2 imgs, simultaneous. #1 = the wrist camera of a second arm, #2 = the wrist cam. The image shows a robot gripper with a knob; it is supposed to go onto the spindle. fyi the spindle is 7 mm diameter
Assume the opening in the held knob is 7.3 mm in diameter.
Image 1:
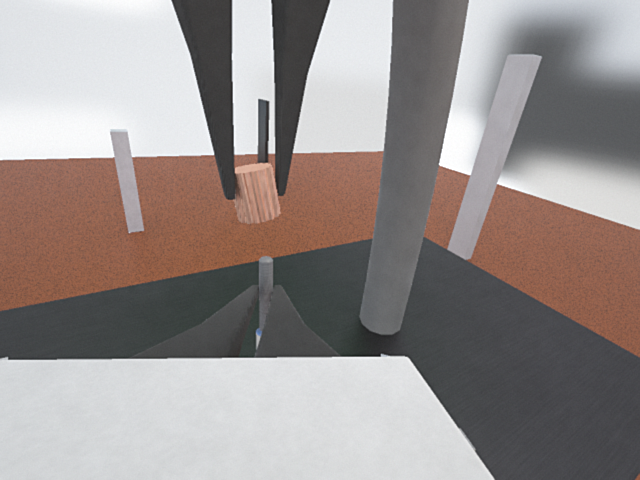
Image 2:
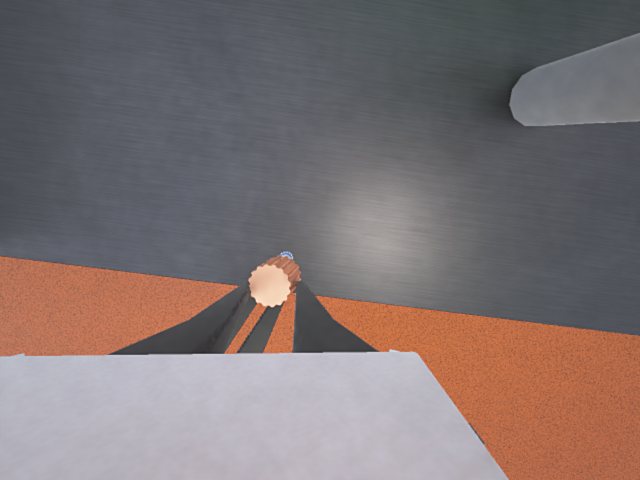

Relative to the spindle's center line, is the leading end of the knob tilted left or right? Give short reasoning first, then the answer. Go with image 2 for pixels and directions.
Leading end at (282, 274)
20 mm back along its center line: (271, 283)
If it were straight, that would be at (279, 284)
The difference has a component of 8.2 px left
At about 2.04 px/mm, that's 8.2 / 2.04 = 4.0 mm
Its rear end leans asin(4.0 / 20) = 12° that way, so its leading end points right
Final answer: right
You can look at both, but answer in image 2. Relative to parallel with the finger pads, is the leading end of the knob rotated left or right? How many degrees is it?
12° right
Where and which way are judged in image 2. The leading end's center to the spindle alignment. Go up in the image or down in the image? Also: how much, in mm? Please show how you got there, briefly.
Leading end at (282, 274), spindle at (280, 282)
Gap along the axis ≈ 18.6 mm
Pushed straight on, it lands at (283, 266)
Its miss has a component of 16.0 px up in the image
Scale that way ≈ 1.59 px/mm
Offset = 16.0 / 1.59 = 10.1 mm
Final answer: 10.1 mm down
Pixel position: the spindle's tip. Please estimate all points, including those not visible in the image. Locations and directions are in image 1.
(265, 257)
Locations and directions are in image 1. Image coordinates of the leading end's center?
(259, 215)
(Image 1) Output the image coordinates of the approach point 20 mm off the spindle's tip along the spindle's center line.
(265, 217)
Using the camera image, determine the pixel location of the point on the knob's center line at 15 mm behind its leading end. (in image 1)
(253, 186)
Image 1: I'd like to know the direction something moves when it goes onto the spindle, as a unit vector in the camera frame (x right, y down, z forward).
[-0.04, 0.95, 0.30]
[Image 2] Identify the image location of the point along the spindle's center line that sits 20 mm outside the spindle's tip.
(278, 292)
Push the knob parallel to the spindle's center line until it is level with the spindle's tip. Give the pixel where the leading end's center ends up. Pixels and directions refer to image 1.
(260, 251)
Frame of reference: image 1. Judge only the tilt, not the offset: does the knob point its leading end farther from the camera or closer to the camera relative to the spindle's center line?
farther
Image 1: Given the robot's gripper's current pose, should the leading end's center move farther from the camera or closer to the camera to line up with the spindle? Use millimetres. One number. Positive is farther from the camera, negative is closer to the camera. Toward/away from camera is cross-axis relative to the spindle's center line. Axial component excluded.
-10.0
